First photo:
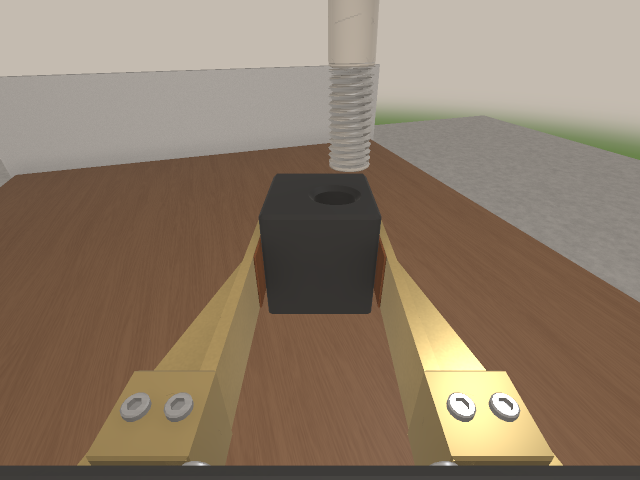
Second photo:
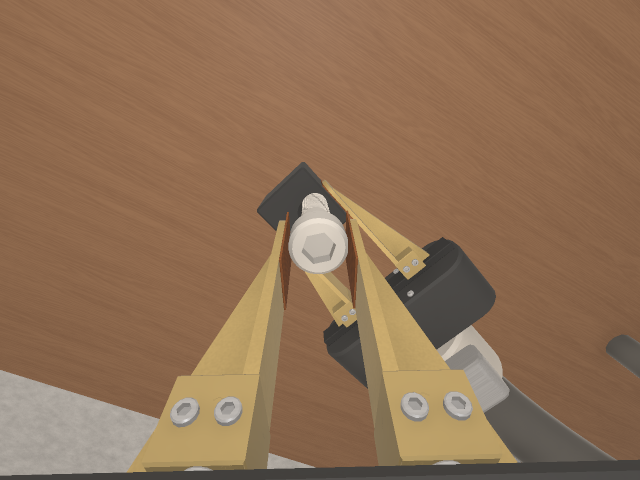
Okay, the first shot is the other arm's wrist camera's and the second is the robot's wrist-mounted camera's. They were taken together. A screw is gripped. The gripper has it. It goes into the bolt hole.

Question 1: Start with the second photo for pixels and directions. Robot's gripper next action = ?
Shift the screw 1 mm to the left and 7 mm toward the bottom of the picture. Then guide it straight in.
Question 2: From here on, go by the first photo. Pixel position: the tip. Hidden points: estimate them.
(349, 165)
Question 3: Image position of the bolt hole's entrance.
(334, 194)
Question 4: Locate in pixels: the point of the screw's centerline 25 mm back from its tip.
(350, 95)
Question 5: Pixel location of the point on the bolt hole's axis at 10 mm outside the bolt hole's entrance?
(335, 169)
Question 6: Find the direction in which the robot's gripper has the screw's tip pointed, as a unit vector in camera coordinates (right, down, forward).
[0.02, 0.85, 0.52]
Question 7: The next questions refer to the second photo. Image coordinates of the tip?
(314, 205)
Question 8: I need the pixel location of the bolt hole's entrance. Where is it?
(313, 213)
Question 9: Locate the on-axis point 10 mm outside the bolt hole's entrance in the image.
(313, 216)
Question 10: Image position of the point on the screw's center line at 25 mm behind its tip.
(315, 216)
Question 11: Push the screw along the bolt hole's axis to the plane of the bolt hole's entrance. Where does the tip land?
(314, 202)
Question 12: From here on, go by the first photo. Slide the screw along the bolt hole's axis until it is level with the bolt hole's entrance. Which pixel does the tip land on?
(347, 189)
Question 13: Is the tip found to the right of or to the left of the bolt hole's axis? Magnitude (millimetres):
5 mm right
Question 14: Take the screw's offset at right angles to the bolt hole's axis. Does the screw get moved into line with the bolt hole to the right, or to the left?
left
